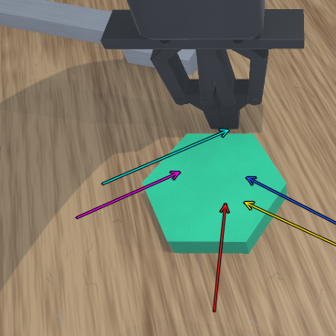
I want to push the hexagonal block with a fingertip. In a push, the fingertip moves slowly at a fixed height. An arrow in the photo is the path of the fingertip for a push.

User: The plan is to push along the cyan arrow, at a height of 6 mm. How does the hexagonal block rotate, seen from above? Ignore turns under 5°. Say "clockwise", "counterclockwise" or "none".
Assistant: clockwise

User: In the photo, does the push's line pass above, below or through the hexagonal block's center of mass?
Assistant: Above it

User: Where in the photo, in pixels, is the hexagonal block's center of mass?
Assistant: (216, 190)

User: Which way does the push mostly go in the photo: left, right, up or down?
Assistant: right
